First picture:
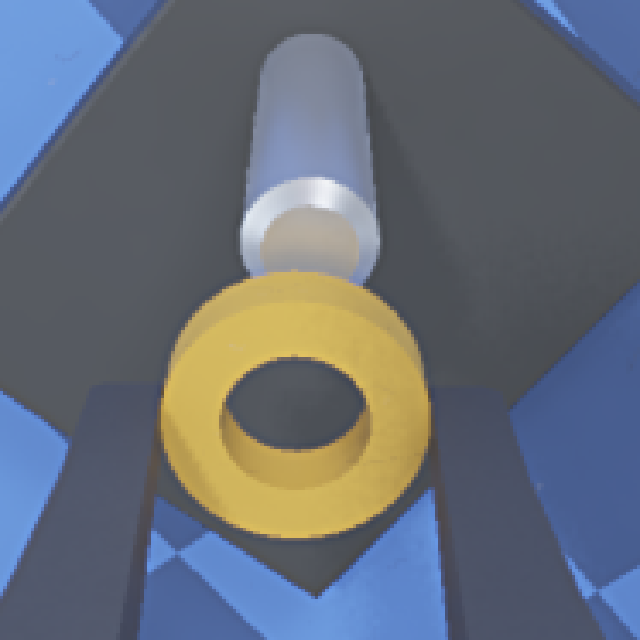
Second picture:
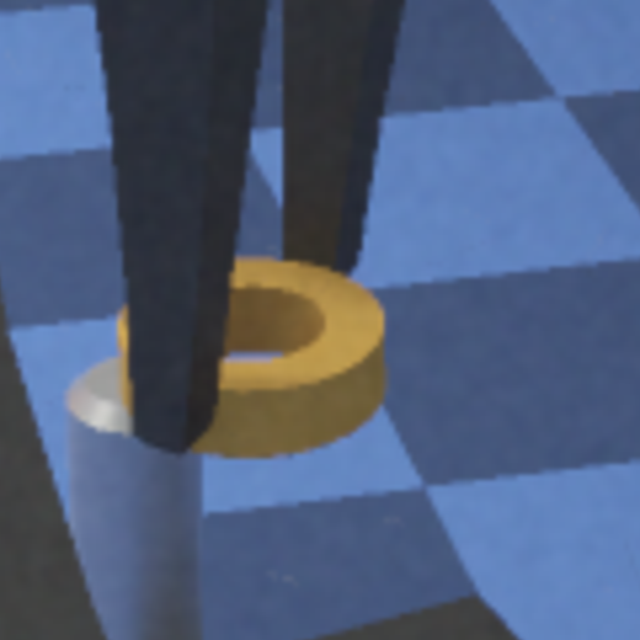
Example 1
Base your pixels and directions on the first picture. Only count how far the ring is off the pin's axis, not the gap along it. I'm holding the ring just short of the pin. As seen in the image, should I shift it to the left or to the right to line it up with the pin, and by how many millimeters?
To the right, 1.1 mm

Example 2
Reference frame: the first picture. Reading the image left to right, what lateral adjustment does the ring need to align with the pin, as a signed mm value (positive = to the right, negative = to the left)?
+1.1 mm

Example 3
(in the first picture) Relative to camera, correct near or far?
Near

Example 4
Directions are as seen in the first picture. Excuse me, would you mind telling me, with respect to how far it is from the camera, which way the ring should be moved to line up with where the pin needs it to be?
Nearer the camera

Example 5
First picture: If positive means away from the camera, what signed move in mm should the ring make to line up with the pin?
-13.4 mm

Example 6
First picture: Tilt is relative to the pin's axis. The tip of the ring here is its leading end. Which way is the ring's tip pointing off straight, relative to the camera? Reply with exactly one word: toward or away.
away

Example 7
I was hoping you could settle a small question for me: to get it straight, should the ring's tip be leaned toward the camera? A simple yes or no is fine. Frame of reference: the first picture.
Yes

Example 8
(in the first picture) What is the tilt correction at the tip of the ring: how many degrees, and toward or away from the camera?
2° toward the camera
